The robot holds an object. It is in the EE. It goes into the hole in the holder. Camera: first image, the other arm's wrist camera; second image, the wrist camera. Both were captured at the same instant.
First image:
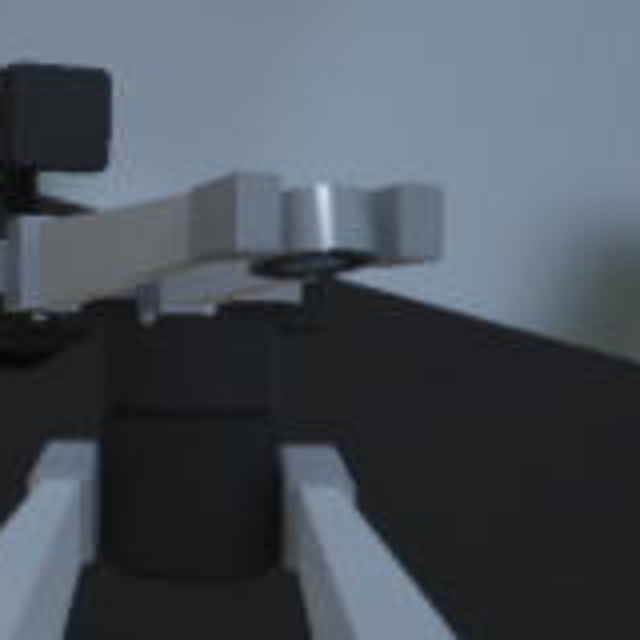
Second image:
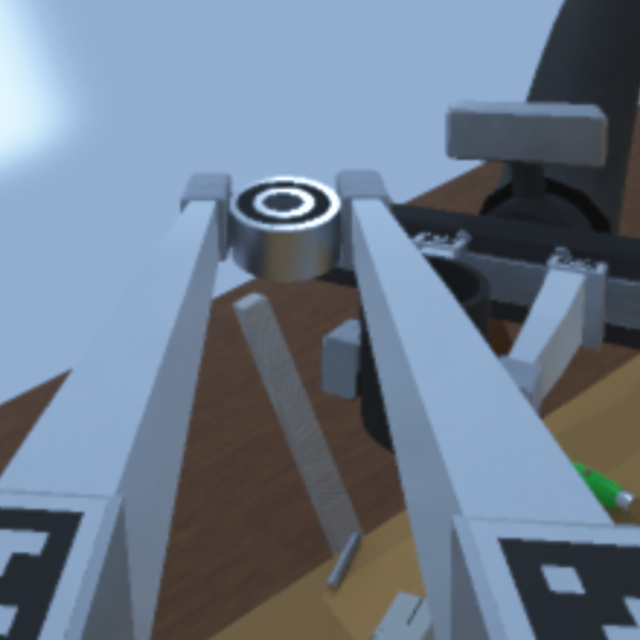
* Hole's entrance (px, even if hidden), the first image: (187, 327)
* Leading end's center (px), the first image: (312, 265)
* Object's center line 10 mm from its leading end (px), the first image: (307, 211)
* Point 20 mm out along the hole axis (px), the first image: (186, 202)
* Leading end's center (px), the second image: (285, 250)
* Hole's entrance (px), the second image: (422, 279)
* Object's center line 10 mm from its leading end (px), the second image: (283, 207)
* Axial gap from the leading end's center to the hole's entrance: 12.3 mm
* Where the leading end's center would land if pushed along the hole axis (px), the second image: (287, 303)
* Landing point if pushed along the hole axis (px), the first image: (313, 333)

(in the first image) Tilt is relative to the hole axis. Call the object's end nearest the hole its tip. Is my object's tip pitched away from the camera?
No.

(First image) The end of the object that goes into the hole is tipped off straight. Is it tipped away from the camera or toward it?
toward

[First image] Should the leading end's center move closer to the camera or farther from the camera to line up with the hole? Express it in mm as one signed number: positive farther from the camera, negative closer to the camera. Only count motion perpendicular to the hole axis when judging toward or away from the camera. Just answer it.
-25.0

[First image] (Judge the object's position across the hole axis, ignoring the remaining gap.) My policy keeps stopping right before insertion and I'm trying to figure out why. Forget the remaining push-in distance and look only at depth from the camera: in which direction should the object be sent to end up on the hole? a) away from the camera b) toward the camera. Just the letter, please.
b

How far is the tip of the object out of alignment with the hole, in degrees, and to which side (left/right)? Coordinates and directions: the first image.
4 degrees, right

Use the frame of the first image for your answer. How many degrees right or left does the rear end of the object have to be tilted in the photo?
4° right.
